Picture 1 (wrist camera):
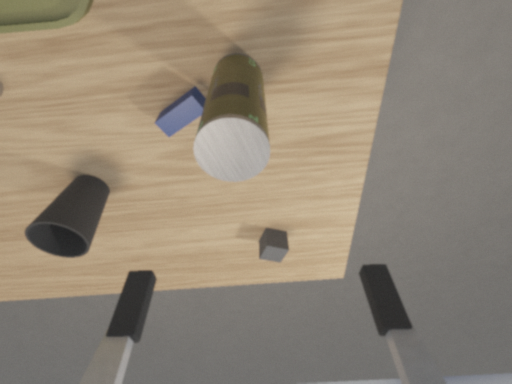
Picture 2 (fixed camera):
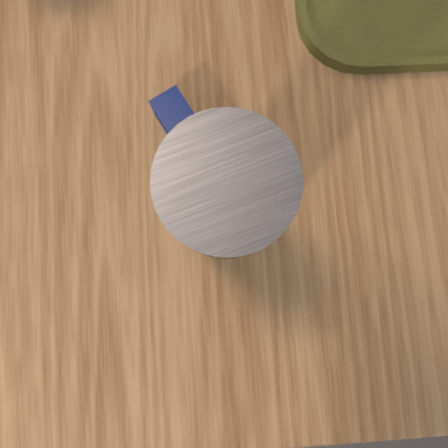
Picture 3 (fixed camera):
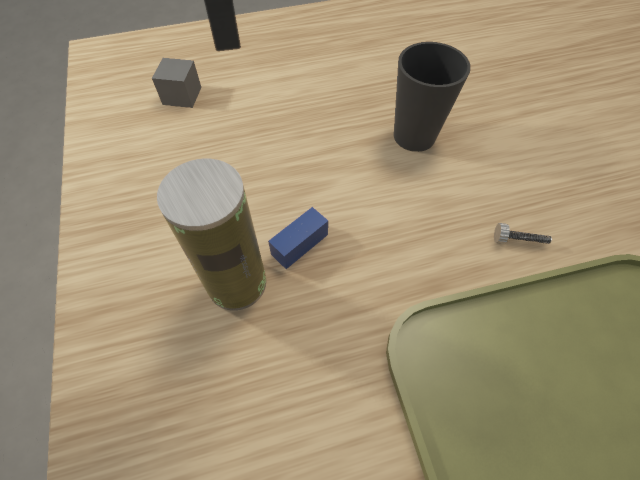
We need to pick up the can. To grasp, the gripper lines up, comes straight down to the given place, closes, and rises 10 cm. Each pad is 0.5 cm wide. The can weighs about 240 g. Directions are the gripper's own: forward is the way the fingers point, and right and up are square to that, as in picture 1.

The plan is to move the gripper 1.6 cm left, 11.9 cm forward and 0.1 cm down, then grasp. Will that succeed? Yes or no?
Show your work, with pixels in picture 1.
Open fingertips: (173, 135) and (291, 132)
Their height above the table: 11.0 cm
Way in: clear.
The fingers overlap it by 2.4 cm from their tips.
Width at the pads: 5.2 cm
Once gripped, the pads press on it head-on.
Weight: about 240 g
Center of mass: (235, 109), 0.1 cm horizontally from the middle of where it's gripped
The pads can hold that.
Answer: Yes

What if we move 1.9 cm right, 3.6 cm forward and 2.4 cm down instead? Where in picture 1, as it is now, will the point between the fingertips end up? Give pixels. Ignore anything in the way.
(288, 239)

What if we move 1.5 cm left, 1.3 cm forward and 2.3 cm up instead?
(221, 216)

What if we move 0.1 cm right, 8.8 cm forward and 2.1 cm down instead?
(256, 179)

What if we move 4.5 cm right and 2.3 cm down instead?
(348, 294)
